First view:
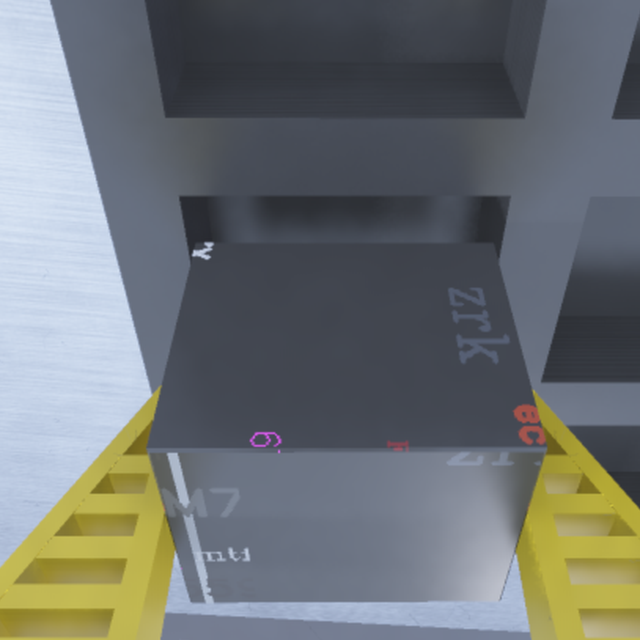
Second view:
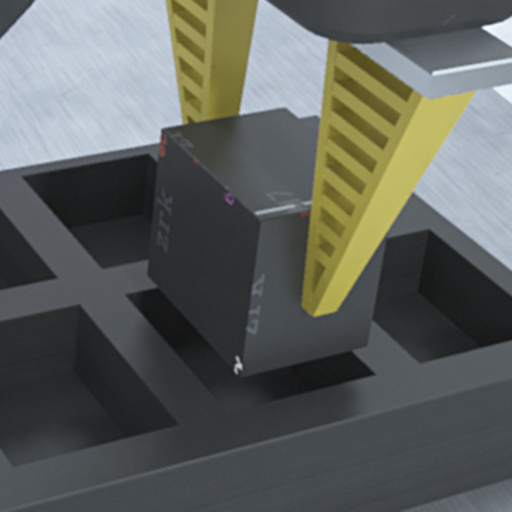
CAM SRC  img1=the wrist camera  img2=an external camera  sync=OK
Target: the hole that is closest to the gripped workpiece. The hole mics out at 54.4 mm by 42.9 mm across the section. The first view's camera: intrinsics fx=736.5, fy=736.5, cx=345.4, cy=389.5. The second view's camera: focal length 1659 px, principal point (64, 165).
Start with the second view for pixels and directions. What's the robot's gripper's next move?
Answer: It's lined up and straight, so guide it straight in.
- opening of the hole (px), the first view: (344, 299)
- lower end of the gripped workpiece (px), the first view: (344, 328)
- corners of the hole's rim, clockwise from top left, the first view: (178, 195), (510, 196), (476, 382), (211, 382)
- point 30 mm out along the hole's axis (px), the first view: (345, 419)
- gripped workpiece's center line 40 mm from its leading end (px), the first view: (346, 512)
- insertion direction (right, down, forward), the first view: [-0.01, -0.71, 0.71]
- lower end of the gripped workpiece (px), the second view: (254, 311)
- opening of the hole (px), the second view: (246, 333)
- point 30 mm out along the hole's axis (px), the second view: (260, 233)
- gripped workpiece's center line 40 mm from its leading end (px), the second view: (272, 174)
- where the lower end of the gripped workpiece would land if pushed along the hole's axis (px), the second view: (251, 332)
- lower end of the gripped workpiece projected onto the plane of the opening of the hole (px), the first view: (344, 305)
